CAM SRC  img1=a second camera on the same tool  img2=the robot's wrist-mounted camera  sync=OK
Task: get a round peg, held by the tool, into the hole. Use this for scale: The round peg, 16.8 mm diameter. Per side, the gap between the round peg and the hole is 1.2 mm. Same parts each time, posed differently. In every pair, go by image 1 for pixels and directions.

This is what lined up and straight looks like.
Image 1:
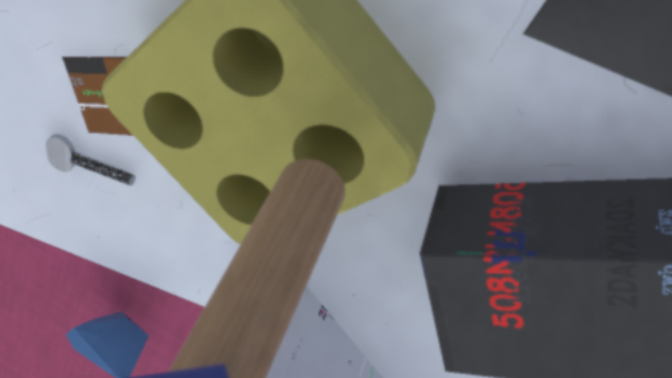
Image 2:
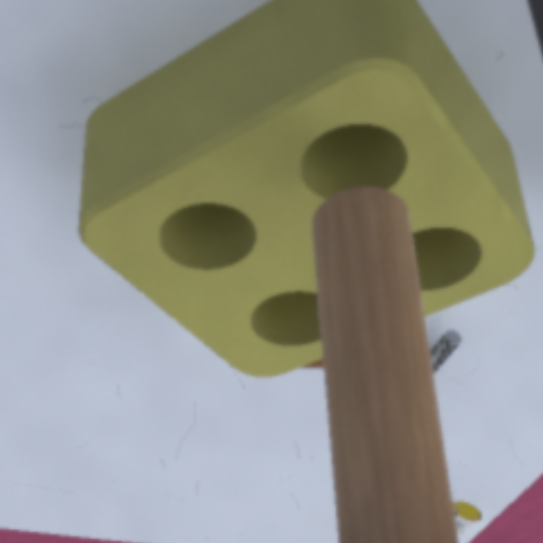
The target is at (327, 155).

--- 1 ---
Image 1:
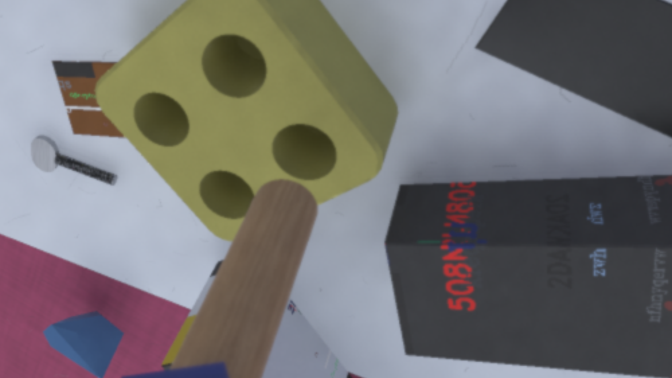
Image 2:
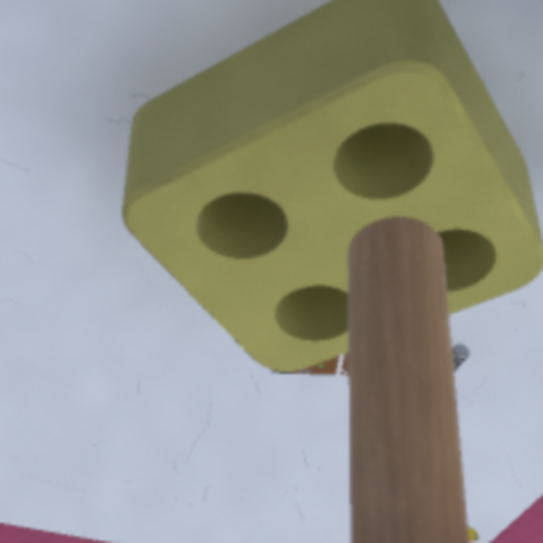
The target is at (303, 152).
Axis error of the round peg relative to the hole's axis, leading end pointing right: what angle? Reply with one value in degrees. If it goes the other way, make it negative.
-2
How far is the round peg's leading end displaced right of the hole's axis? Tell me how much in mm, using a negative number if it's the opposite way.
2
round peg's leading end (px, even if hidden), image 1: (287, 202)
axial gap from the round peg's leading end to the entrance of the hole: 25 mm

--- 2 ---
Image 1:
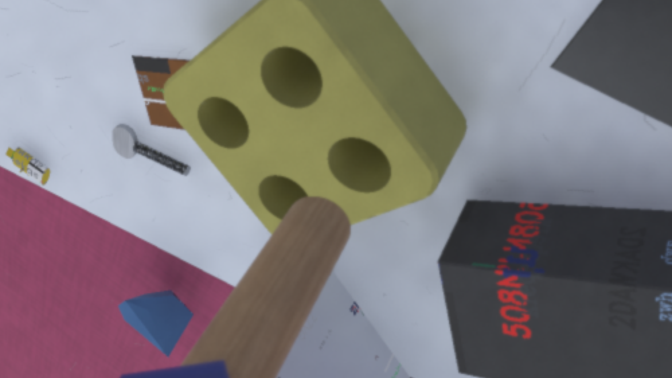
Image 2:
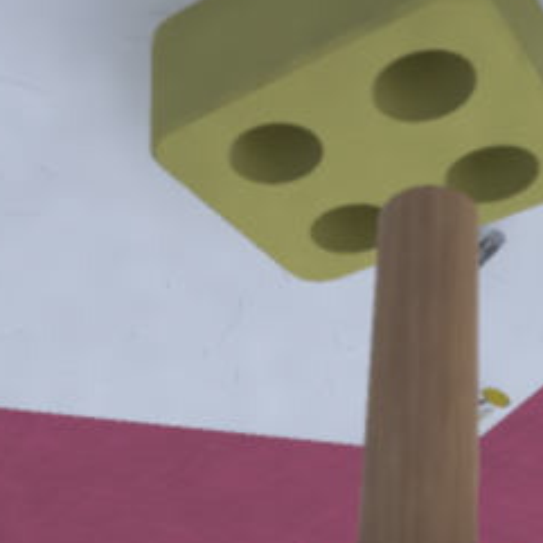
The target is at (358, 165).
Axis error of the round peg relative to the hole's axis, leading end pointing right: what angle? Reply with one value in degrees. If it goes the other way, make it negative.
-2
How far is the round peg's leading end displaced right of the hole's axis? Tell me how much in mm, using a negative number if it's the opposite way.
0
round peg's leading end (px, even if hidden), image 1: (320, 221)
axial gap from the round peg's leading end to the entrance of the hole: 29 mm

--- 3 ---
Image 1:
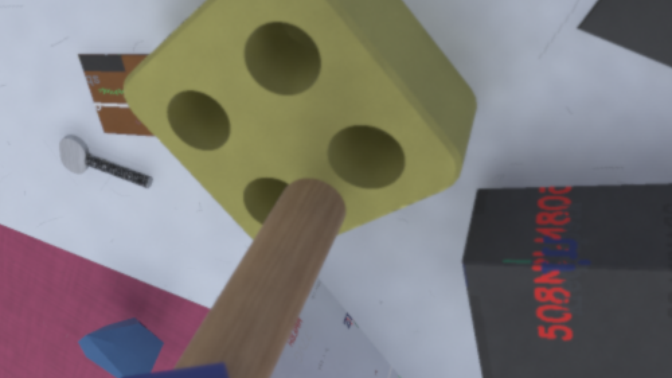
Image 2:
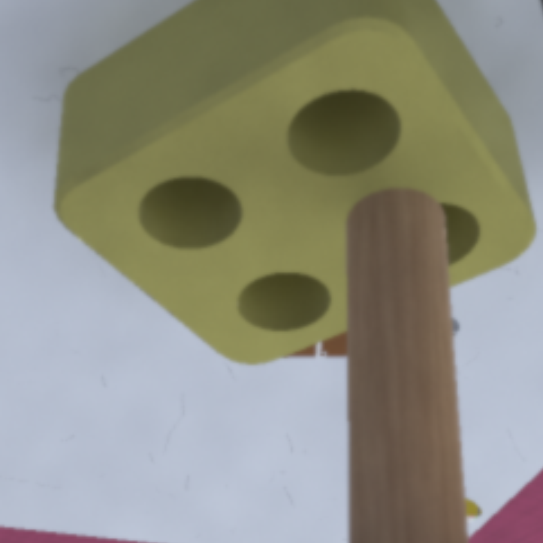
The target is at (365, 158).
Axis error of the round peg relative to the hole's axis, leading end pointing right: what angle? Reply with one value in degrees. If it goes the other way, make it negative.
2
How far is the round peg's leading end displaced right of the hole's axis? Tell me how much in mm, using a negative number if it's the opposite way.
-7
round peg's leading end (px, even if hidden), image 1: (315, 202)
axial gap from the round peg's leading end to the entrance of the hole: 8 mm
